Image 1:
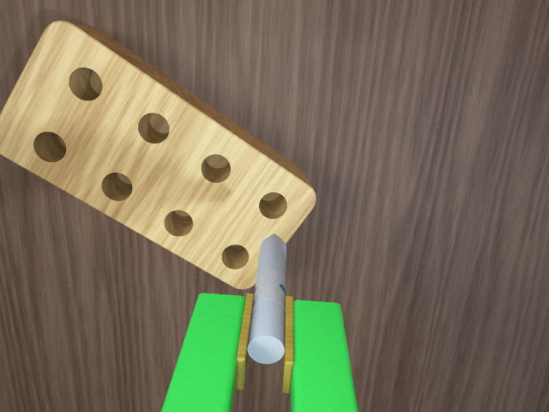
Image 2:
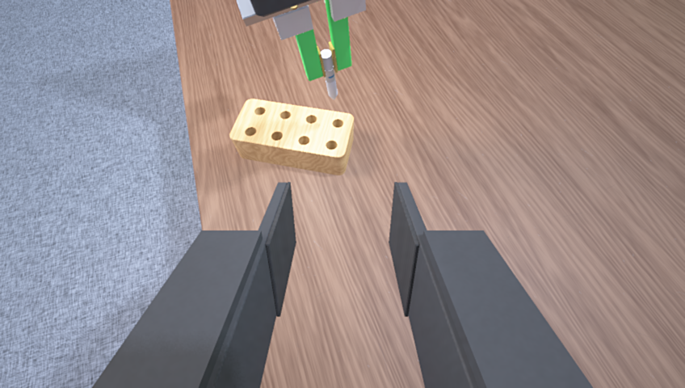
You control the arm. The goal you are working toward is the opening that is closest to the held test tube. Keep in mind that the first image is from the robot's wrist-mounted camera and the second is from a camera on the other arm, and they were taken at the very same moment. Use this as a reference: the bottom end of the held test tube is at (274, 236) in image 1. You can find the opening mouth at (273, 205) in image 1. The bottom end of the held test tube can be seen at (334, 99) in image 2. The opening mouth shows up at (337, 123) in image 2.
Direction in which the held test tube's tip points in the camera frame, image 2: [0.09, 0.34, 0.94]
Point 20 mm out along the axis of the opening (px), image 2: (337, 110)
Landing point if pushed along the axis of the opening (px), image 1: (266, 204)

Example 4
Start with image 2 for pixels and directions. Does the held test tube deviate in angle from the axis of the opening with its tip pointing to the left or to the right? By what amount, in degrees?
Right, 5°
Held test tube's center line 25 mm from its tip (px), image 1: (271, 275)
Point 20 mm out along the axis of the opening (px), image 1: (277, 222)
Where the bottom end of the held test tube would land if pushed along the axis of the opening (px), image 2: (335, 123)

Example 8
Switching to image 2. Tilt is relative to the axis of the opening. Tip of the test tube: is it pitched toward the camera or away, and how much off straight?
Away, 8°

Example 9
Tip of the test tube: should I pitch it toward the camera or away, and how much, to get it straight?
Toward, 8°
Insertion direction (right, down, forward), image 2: [0.01, 0.47, 0.88]
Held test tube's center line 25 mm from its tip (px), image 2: (330, 81)
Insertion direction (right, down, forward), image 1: [-0.09, -0.33, 0.94]
